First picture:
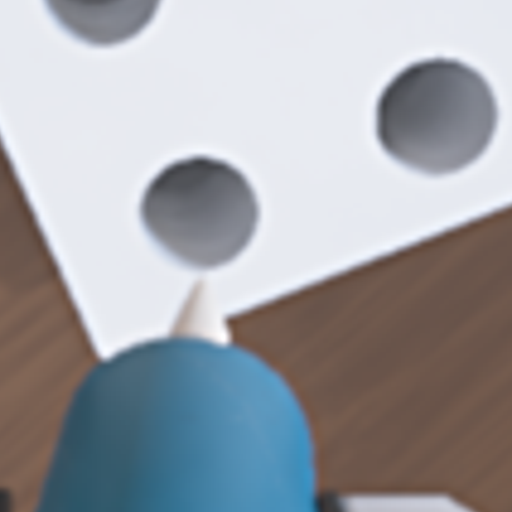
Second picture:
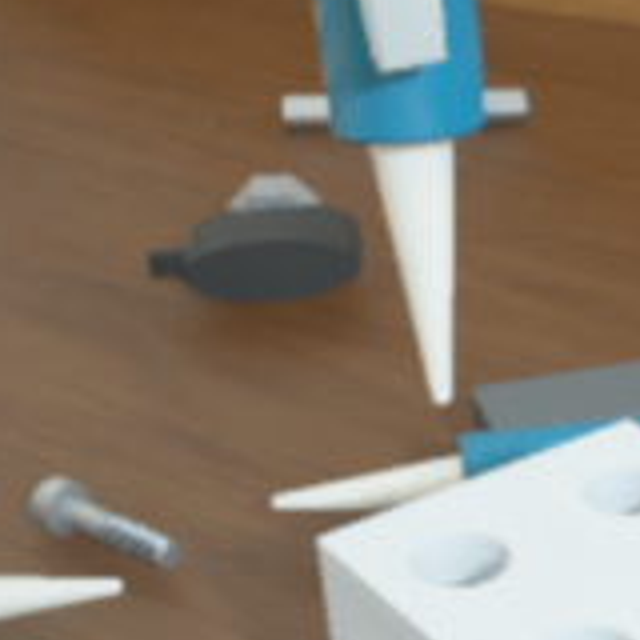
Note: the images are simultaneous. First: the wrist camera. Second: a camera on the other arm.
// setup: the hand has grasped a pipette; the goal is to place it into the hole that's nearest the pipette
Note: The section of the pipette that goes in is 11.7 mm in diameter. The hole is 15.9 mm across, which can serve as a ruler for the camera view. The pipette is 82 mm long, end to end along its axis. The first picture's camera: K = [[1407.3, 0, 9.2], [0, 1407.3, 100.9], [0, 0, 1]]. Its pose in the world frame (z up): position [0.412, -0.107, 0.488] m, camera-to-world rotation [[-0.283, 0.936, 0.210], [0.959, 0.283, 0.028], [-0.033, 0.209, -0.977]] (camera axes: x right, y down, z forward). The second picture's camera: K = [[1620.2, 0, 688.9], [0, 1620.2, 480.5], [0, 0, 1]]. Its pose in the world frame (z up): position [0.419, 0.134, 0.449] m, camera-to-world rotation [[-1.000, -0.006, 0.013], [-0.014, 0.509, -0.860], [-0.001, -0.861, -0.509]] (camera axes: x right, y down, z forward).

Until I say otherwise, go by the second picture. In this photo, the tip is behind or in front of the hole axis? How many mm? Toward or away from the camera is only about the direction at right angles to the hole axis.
Behind, 2.1 mm

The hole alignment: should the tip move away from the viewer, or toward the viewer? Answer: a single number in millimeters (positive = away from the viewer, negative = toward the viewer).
-2.1

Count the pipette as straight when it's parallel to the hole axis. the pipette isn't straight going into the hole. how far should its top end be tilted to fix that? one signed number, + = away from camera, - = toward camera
-8°

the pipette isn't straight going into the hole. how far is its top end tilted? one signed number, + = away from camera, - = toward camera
+8°

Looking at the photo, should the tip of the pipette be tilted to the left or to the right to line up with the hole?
To the left.
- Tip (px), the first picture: (202, 287)
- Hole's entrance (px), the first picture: (198, 214)
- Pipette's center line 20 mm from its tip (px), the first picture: (194, 358)
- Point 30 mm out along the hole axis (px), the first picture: (226, 293)
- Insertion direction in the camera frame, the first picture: [0.03, -0.21, 0.98]
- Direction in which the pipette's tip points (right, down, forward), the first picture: [0.17, -0.22, 0.96]
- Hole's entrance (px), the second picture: (460, 559)
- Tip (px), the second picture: (441, 399)
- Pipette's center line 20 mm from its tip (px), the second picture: (426, 266)
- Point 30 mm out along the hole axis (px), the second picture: (445, 385)
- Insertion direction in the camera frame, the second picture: [0.00, 0.86, 0.51]
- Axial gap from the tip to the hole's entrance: 26.7 mm
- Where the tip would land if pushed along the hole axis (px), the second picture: (455, 552)
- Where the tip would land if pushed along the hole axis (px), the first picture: (181, 217)
